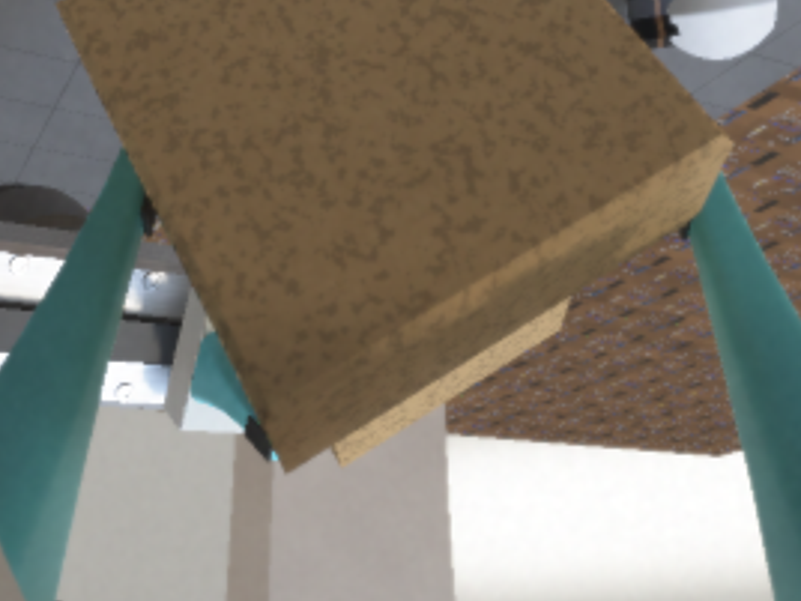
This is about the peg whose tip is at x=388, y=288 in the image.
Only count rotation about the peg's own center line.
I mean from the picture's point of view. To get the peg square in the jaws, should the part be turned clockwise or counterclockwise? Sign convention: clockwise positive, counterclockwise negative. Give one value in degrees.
31.6
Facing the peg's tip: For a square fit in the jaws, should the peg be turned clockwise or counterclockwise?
counterclockwise
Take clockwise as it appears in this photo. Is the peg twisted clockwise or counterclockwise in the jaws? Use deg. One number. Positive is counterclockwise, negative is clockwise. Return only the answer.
31.6
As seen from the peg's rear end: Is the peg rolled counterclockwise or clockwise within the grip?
counterclockwise
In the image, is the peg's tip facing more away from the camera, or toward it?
away
